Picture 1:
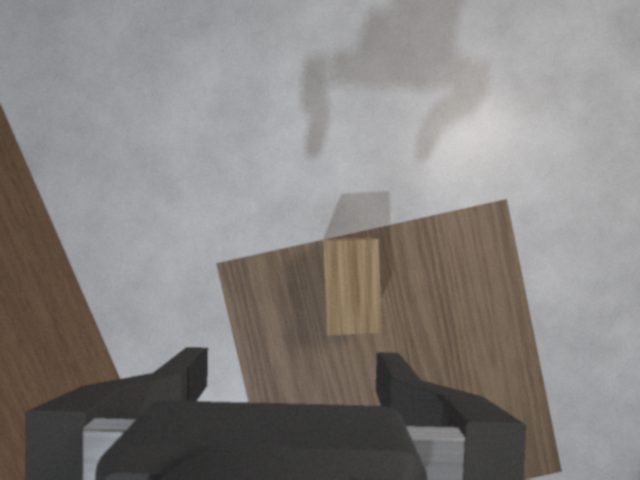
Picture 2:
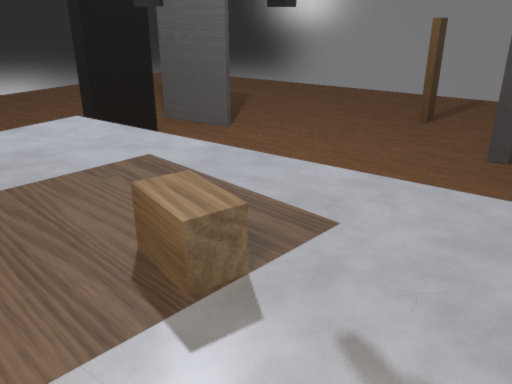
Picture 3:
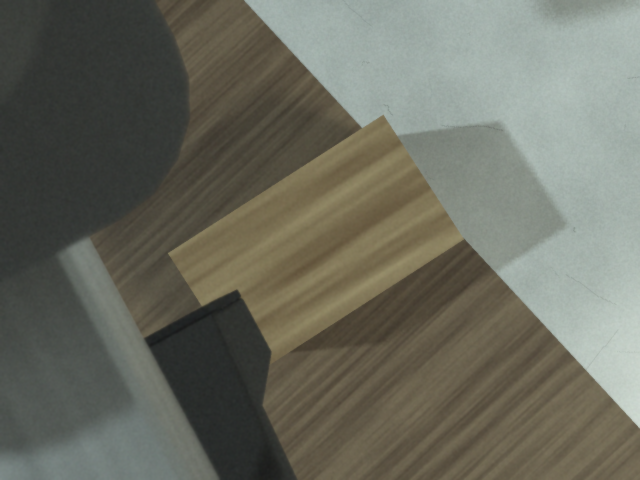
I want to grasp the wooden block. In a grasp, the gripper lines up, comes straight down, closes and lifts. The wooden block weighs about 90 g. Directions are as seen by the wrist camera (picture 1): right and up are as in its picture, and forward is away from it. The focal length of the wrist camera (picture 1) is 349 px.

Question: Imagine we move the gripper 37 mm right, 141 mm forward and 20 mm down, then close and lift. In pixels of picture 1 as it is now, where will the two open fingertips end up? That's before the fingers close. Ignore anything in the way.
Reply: [301, 331] and [391, 333]

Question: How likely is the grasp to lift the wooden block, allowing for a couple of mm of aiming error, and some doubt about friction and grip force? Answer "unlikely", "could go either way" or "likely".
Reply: could go either way
